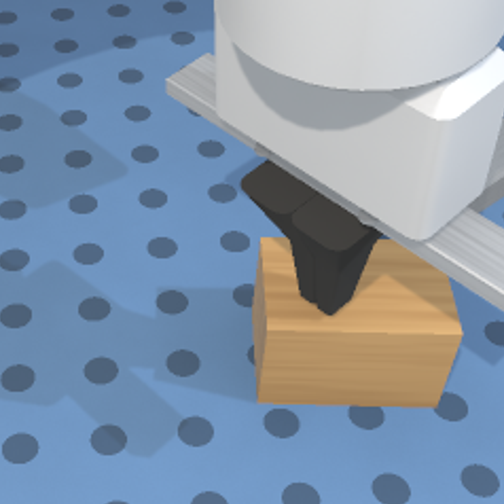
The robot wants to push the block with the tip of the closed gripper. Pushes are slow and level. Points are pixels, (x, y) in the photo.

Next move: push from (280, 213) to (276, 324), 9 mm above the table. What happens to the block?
It slides, and turns counterclockwise by about 40° (seen from above).

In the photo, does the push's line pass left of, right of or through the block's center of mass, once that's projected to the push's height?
Left of it

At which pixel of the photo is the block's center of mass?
(348, 322)

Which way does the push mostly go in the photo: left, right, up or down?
down
